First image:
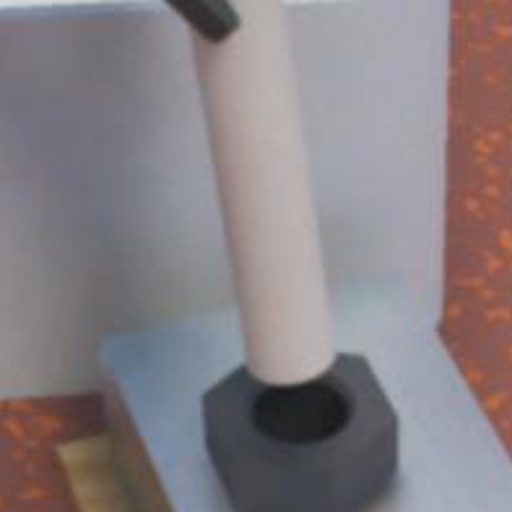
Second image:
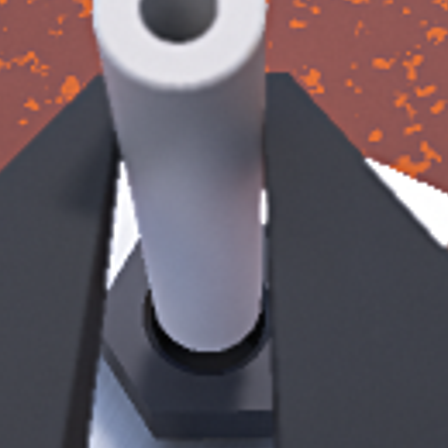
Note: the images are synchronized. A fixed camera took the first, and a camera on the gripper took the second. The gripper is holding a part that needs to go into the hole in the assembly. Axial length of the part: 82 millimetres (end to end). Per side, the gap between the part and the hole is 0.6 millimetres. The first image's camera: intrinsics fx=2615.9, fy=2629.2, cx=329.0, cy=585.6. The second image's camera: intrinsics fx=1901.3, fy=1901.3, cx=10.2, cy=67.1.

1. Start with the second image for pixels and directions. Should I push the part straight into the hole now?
Not yet. Swing the part's top 9.1 degrees away from the camera, pivoting on its leading end. Move the part 1 mm away from the camera. Then slide it straight in.
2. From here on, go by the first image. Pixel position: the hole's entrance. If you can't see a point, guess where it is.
x=299, y=406
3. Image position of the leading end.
x=290, y=357
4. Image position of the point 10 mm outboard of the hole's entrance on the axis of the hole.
x=297, y=344
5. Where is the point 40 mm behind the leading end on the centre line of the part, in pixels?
x=243, y=65
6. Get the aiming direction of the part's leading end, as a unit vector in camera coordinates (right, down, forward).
[0.12, 0.77, 0.63]
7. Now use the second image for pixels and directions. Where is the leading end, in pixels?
x=207, y=299
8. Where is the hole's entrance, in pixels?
x=207, y=314
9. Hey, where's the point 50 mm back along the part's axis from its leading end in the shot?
x=193, y=155
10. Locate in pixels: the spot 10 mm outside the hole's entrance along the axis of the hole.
x=206, y=277
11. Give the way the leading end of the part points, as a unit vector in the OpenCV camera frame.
[0.12, 0.34, 0.93]
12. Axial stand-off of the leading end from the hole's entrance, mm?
7 mm
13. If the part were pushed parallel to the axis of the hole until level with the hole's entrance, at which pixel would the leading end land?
x=208, y=324
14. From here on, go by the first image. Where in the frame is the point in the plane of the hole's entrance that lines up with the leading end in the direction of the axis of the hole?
x=292, y=401
